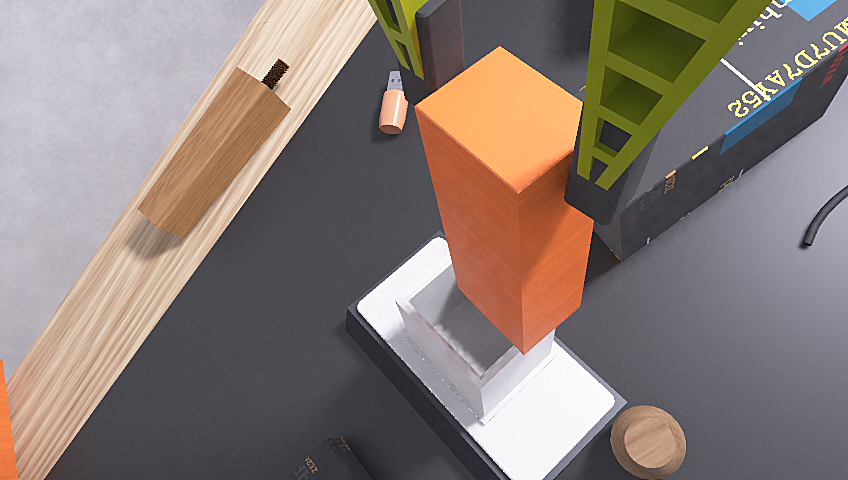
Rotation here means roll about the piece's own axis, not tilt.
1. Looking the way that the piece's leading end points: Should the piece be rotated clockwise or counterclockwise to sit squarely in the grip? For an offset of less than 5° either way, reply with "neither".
counterclockwise
